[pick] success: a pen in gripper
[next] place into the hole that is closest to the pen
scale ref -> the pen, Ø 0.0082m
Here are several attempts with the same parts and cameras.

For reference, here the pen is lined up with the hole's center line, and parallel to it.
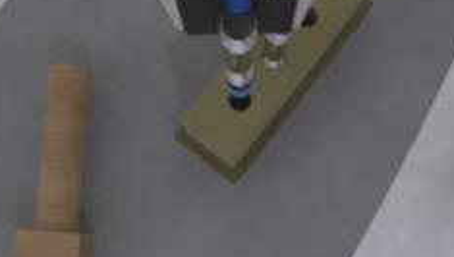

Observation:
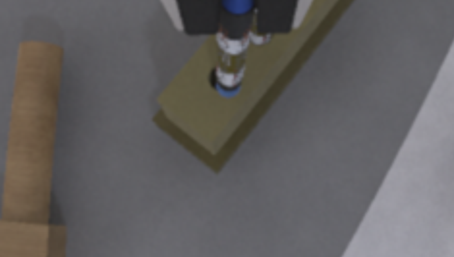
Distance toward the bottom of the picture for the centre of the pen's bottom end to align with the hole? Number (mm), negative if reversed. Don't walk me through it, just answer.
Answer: -3.0
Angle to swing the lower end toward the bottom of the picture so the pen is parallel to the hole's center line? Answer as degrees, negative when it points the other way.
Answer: 0
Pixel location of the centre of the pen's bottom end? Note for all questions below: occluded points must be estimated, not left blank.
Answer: (228, 86)

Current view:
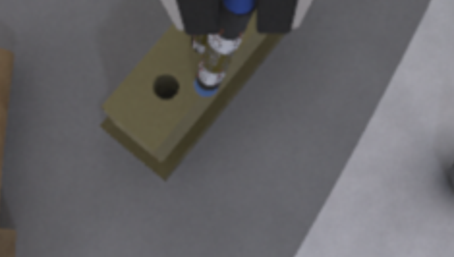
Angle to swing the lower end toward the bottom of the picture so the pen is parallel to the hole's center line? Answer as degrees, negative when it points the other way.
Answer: 0
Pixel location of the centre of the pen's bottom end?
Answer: (206, 85)

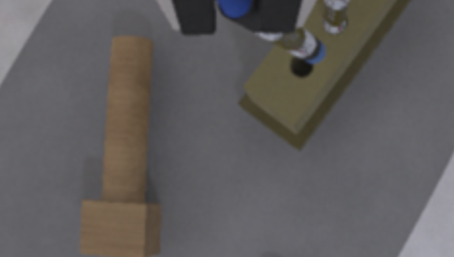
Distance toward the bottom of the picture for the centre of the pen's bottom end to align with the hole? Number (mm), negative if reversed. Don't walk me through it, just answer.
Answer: -0.2
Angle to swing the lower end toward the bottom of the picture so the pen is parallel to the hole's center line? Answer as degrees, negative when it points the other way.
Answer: 5
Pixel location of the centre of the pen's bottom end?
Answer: (314, 51)

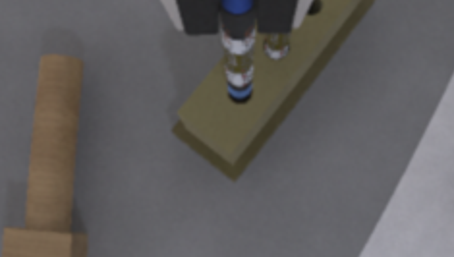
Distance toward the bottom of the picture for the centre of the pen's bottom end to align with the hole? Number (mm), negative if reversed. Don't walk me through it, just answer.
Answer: -0.1
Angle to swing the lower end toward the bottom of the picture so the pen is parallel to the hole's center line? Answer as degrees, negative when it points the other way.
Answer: 0
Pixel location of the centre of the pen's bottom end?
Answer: (239, 86)

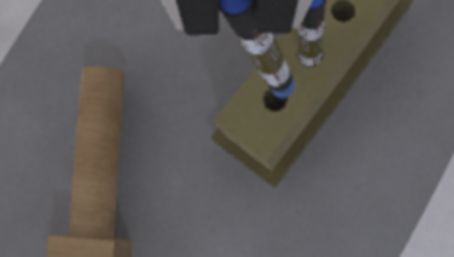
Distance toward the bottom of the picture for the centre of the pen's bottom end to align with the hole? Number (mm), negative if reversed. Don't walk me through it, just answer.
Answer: 1.4
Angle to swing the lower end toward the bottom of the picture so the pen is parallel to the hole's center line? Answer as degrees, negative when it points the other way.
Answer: 0
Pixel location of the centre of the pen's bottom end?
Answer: (283, 86)

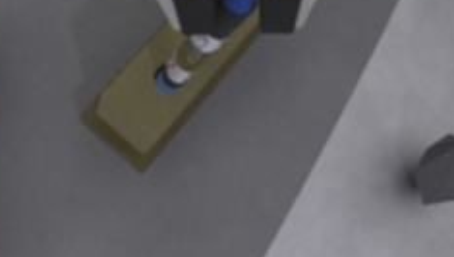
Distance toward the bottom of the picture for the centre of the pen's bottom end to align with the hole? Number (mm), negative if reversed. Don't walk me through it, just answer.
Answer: -2.1
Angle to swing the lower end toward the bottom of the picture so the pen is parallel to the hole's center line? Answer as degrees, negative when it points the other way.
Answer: 1
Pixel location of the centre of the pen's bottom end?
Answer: (168, 82)
